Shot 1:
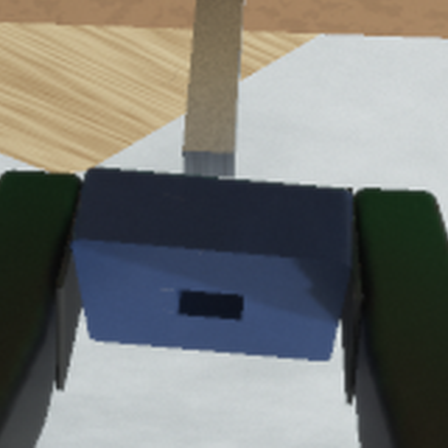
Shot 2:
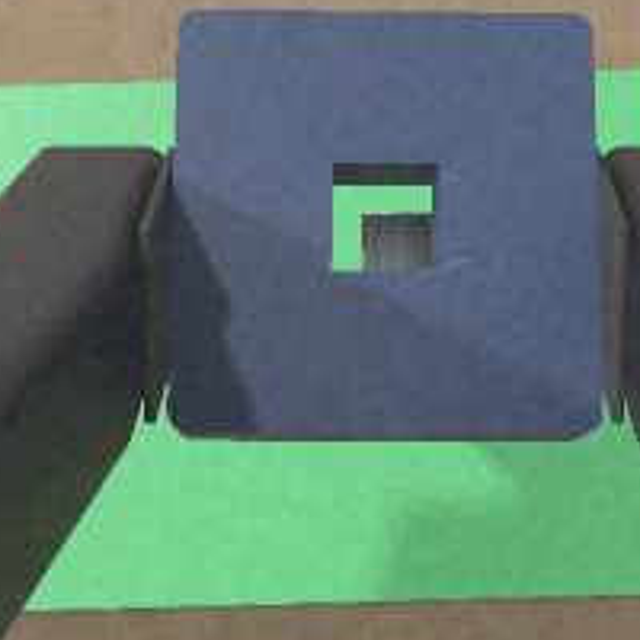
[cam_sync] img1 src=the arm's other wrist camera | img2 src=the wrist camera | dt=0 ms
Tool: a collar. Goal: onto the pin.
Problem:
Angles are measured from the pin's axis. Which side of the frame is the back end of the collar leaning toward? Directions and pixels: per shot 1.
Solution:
Left
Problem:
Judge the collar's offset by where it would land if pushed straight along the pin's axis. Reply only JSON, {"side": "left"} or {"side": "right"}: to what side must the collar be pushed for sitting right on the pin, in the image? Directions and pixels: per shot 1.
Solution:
{"side": "left"}
